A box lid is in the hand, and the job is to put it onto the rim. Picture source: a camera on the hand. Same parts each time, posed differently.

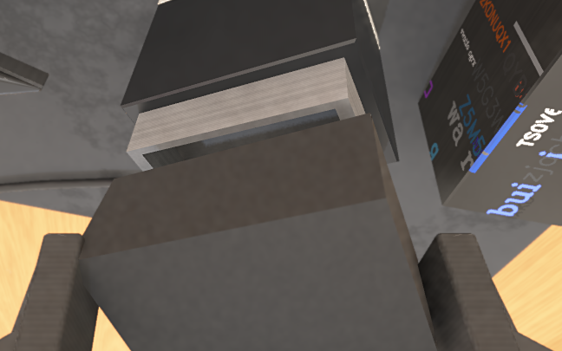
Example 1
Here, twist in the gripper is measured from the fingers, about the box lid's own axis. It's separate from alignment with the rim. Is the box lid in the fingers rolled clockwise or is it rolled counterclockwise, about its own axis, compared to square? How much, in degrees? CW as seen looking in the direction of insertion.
counterclockwise, 23°
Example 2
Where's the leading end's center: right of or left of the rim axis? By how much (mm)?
right, 2.3 mm
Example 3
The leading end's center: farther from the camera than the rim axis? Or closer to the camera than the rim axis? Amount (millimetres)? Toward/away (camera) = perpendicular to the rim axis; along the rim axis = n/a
farther, 1.1 mm
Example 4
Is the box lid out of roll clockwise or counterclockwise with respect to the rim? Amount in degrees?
0°
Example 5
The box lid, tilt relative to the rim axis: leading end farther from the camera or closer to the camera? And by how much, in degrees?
farther, 14°
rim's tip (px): (257, 175)

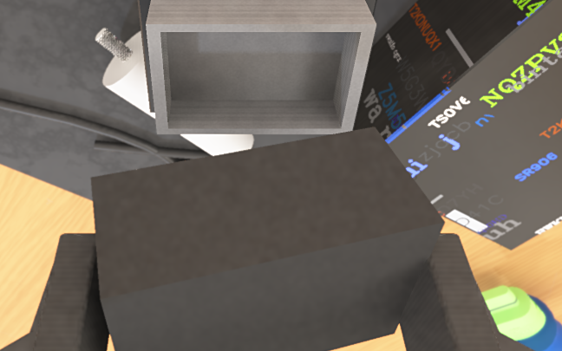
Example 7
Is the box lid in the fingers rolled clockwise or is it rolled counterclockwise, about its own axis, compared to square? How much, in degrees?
0°
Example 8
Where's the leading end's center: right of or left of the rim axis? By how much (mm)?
left, 7.0 mm
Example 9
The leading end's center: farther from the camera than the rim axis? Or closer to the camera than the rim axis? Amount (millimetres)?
farther, 12.5 mm
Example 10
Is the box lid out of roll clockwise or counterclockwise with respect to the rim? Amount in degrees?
0°
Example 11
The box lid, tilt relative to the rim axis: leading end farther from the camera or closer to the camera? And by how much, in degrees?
closer, 1°
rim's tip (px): (257, 83)

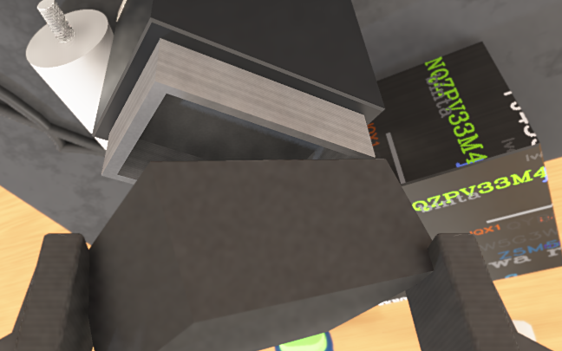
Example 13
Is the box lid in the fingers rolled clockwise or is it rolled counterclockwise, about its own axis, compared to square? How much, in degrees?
clockwise, 29°
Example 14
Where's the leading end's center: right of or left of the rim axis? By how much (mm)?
right, 0.1 mm
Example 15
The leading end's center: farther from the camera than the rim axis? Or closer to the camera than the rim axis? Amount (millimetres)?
closer, 0.1 mm
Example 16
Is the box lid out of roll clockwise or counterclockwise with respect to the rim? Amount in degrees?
clockwise, 1°
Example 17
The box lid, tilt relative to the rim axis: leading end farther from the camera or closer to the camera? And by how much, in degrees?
closer, 10°
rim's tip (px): (235, 166)

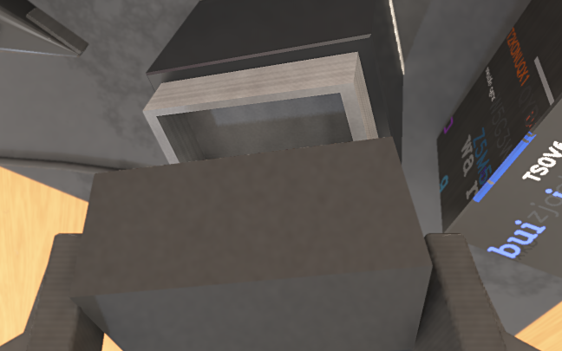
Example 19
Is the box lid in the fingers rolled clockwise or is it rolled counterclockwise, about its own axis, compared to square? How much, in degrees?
counterclockwise, 11°
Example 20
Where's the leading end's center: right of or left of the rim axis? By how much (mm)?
right, 2.4 mm
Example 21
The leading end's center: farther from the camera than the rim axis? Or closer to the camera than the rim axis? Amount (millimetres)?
closer, 1.4 mm
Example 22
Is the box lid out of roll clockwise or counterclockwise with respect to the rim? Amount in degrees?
clockwise, 11°
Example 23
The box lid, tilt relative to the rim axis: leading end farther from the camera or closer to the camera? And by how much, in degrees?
closer, 6°
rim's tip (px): (259, 154)

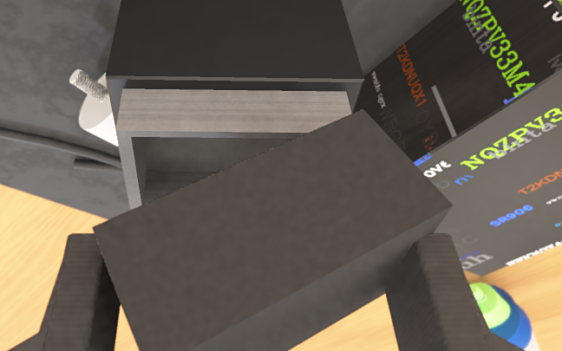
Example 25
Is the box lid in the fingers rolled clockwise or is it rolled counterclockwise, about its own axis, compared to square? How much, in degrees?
clockwise, 1°
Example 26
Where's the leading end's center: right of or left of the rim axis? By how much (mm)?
right, 0.4 mm
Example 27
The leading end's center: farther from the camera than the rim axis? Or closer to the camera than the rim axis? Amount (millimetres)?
closer, 6.9 mm
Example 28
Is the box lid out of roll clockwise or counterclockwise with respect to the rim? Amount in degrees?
counterclockwise, 1°
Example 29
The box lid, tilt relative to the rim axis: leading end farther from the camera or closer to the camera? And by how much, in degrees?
closer, 4°
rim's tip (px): (233, 177)

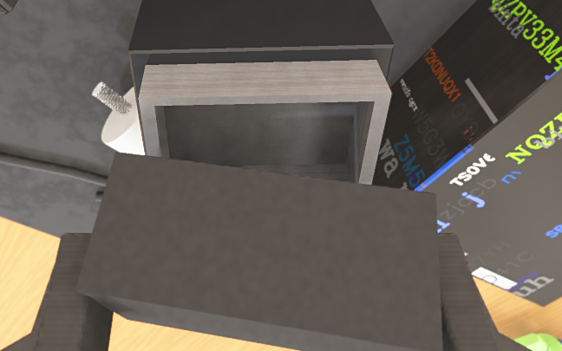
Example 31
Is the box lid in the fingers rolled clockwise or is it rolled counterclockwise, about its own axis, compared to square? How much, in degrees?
counterclockwise, 4°
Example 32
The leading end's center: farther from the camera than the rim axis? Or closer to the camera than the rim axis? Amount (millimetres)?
farther, 2.6 mm
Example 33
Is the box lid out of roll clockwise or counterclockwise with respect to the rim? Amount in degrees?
0°
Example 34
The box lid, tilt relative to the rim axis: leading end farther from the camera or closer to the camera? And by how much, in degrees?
closer, 22°
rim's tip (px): (262, 155)

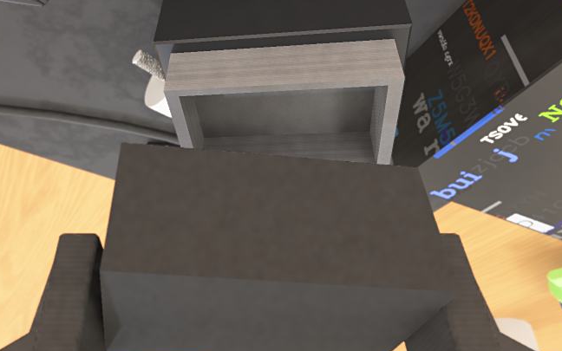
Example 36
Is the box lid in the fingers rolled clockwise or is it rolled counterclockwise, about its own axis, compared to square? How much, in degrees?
clockwise, 8°
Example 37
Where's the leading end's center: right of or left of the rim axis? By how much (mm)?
left, 7.0 mm
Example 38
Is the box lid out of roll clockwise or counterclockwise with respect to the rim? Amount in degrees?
clockwise, 16°
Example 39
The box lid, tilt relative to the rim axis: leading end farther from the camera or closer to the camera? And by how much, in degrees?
0°
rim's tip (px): (283, 133)

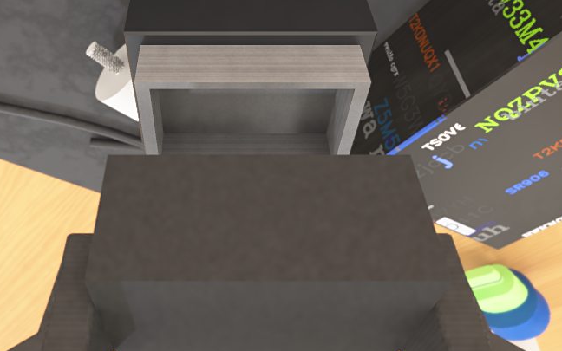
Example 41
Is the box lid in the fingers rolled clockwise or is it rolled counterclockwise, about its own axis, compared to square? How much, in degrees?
0°
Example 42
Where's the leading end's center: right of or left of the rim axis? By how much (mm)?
0.0 mm
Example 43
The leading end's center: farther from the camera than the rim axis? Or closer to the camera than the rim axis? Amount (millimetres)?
0.0 mm
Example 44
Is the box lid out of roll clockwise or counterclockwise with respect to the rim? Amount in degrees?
0°
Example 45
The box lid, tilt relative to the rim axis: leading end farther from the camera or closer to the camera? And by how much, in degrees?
0°
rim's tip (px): (249, 132)
